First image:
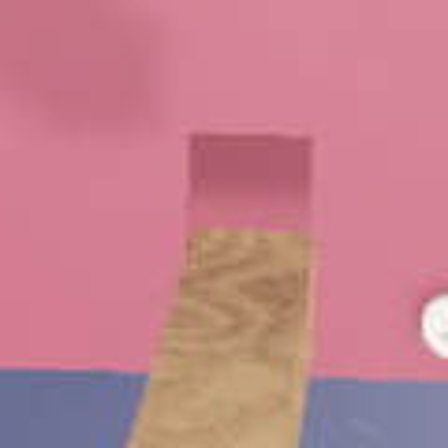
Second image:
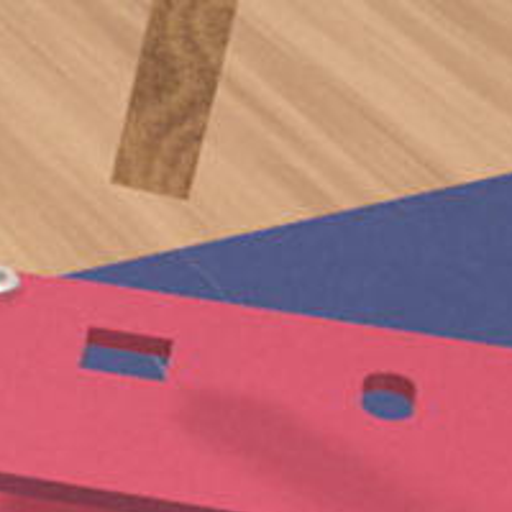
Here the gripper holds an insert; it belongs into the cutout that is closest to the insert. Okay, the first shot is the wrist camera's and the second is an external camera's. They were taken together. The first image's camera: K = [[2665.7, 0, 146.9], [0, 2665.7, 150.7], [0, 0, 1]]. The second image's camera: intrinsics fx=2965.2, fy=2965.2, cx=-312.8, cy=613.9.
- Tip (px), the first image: (253, 288)
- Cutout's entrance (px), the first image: (249, 194)
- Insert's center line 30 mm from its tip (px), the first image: (224, 425)
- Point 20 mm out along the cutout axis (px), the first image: (252, 262)
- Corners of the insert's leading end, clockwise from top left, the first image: (195, 227), (316, 233), (311, 349), (191, 342)
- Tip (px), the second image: (153, 174)
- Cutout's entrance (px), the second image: (126, 353)
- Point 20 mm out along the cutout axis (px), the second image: (148, 209)
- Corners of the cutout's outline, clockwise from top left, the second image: (89, 325), (174, 339), (164, 382), (77, 368)
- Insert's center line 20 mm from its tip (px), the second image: (190, 20)
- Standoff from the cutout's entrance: 24.2 mm
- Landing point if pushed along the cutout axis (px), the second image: (126, 350)
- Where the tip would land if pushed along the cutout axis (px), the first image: (250, 203)
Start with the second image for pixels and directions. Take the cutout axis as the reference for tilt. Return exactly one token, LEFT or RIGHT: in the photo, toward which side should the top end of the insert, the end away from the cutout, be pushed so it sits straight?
LEFT
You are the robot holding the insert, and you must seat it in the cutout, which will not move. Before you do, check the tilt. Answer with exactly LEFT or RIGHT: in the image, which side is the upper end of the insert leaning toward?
RIGHT
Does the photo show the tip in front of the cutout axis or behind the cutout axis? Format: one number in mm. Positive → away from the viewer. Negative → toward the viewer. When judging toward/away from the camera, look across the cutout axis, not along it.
0.8
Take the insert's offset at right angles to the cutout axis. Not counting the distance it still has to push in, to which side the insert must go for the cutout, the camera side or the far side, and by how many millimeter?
To the camera side, 0.8 mm.
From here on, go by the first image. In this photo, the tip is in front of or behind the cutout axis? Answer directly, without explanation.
Behind
